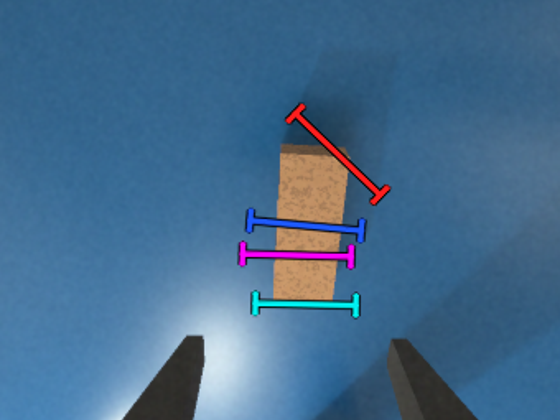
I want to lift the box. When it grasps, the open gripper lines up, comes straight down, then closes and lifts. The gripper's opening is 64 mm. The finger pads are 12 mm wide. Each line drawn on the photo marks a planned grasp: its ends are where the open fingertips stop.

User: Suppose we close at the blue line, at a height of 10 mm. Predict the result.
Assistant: It's held firmly, and lifts cleanly.
